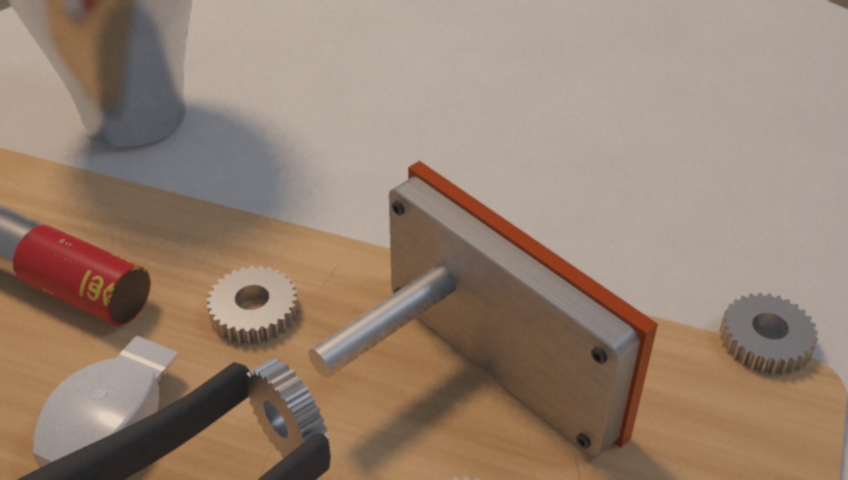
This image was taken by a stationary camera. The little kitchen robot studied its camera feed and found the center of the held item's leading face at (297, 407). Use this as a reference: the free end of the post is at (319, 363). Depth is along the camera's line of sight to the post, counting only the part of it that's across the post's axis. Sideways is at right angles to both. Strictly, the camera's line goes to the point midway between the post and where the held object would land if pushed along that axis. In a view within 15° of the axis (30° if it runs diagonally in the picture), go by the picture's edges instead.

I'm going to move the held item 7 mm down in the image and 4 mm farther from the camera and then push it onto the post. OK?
Not yet. That move goes the wrong way. Swing the held item's back end 4° down in the image, pivoting on its leading end. Shift the held item 7 mm up in the image and 4 mm farther from the camera. Then guide it straight on.
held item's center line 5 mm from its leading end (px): (281, 416)
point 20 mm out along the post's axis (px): (262, 401)
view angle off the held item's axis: 70°
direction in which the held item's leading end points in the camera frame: [0.76, -0.41, 0.50]
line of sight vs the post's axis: 69°
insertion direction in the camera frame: [0.73, -0.47, 0.49]
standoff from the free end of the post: 14 mm
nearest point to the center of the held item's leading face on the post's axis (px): (279, 390)
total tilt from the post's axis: 4°
